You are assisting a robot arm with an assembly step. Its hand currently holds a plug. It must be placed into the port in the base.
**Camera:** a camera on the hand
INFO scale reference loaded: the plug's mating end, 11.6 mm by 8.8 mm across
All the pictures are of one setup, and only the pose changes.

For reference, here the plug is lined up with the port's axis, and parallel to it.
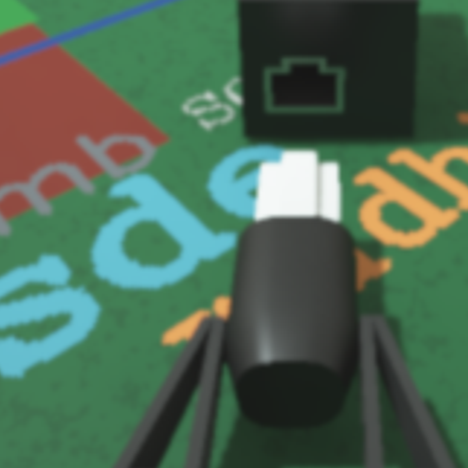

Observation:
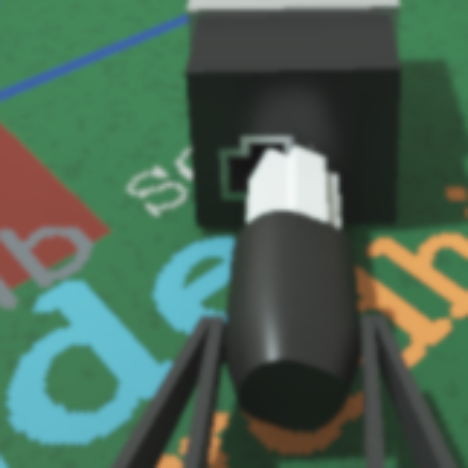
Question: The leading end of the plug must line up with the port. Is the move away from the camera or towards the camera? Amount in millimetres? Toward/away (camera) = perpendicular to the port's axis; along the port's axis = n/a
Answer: towards, 0.1 mm

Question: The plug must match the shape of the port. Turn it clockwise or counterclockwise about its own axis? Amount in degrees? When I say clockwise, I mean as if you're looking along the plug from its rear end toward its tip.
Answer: counterclockwise, 27 degrees

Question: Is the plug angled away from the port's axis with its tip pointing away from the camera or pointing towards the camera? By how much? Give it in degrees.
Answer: towards, 1 degree
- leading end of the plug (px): [293, 177]
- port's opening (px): [267, 173]
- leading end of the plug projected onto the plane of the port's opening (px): [293, 174]

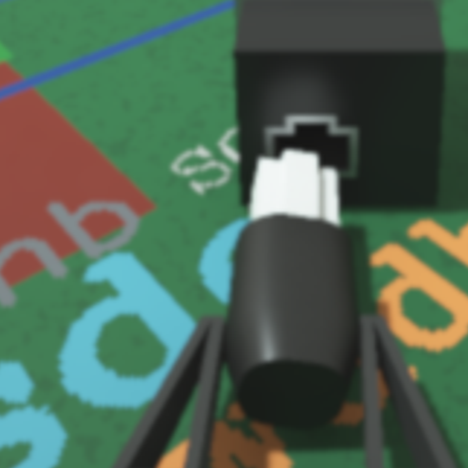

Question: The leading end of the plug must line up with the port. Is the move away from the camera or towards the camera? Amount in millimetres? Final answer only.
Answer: towards, 2.9 mm

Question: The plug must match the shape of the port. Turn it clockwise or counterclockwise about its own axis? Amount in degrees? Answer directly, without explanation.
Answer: counterclockwise, 12 degrees

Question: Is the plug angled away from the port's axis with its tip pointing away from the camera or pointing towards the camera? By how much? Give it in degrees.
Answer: 0 degrees
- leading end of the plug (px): [293, 180]
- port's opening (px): [311, 152]
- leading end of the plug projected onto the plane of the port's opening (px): [294, 167]

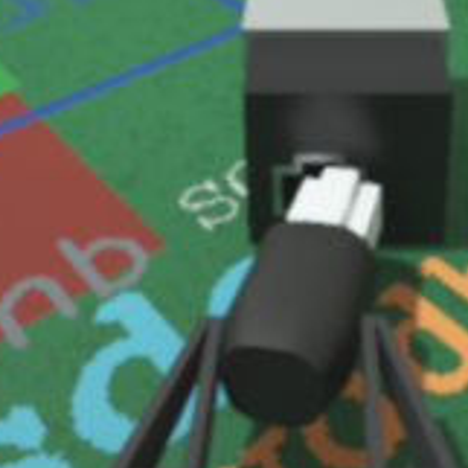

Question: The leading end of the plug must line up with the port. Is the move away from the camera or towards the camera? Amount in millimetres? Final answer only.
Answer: away, 0.7 mm

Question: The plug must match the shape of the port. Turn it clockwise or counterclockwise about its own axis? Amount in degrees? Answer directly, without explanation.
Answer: clockwise, 4 degrees

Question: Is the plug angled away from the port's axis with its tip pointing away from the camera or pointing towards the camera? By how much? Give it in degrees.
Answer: away, 6 degrees
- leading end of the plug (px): [344, 200]
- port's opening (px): [319, 191]
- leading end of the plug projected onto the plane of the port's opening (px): [343, 188]

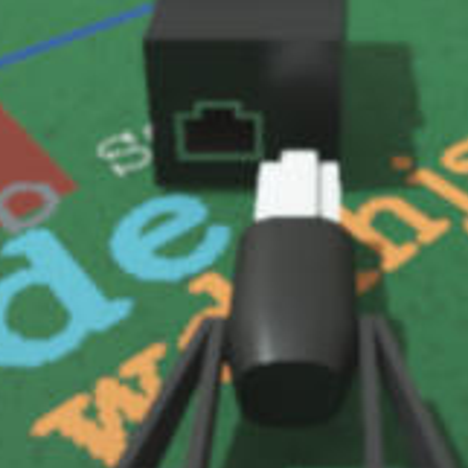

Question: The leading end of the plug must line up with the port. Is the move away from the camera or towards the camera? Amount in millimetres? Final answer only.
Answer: away, 2.2 mm

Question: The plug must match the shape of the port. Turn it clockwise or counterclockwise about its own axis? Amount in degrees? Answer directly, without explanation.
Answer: 0 degrees

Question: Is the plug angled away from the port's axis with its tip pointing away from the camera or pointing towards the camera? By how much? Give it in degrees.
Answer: 0 degrees
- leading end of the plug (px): [300, 180]
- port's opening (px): [219, 136]
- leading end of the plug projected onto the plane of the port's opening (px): [302, 134]

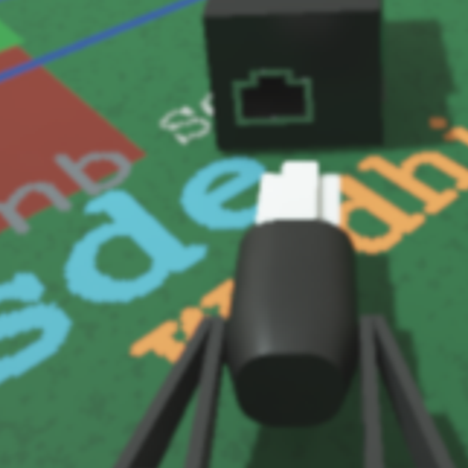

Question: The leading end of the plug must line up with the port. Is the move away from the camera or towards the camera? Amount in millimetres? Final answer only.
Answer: away, 1.9 mm

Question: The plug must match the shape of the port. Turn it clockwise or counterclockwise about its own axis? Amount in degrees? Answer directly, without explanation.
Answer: counterclockwise, 3 degrees

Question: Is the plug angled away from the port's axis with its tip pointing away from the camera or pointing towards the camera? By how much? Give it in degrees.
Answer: away, 4 degrees
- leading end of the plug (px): [300, 192]
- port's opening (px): [273, 101]
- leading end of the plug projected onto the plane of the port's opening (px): [305, 95]

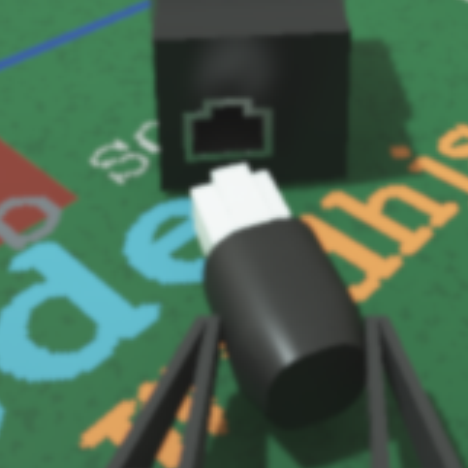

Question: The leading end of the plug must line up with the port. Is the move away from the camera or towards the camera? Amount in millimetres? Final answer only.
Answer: towards, 2.2 mm

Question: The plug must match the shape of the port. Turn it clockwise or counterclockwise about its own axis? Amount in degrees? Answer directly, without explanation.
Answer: clockwise, 1 degree

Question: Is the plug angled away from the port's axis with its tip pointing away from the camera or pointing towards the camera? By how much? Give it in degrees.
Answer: away, 2 degrees
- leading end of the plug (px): [230, 198]
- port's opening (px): [228, 134]
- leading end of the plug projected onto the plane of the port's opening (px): [228, 146]

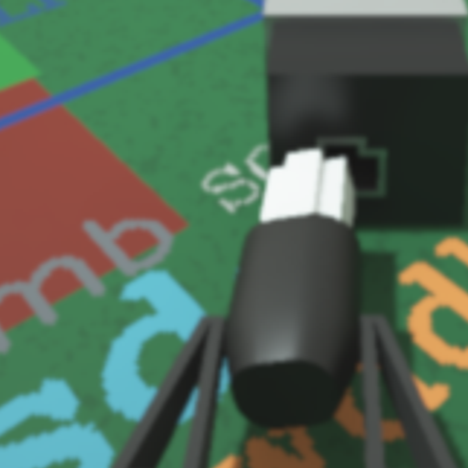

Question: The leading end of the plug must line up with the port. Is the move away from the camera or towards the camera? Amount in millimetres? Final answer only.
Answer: away, 2.6 mm

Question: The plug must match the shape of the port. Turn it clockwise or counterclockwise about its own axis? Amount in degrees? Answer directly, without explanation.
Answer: clockwise, 14 degrees

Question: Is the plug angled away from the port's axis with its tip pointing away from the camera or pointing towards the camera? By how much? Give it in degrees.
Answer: 0 degrees
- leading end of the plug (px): [312, 180]
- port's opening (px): [341, 173]
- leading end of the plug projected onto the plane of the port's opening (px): [313, 159]
